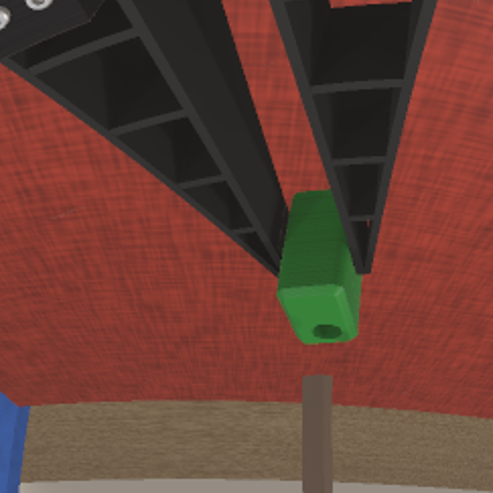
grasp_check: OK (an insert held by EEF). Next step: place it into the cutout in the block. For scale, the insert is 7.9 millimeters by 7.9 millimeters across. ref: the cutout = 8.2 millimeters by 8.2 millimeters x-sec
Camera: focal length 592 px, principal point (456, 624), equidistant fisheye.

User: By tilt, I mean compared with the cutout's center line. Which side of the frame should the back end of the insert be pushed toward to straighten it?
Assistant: Left
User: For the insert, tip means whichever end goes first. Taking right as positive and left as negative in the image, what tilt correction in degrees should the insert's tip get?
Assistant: 4°
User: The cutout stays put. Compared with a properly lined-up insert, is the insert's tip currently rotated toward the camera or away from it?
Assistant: The tip is rotated 13° toward the camera.
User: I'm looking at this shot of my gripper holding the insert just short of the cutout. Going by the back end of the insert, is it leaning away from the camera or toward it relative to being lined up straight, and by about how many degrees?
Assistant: Away from the camera, 13°
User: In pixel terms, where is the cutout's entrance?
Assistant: (326, 331)
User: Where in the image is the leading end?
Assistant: (317, 377)
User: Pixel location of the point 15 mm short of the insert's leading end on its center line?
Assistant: (316, 432)
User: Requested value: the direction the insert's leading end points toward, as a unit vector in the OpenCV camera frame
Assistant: [0.00, -0.98, -0.21]
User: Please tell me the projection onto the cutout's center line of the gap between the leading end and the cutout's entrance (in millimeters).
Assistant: 14.3
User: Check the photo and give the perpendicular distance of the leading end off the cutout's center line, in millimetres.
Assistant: 1.6
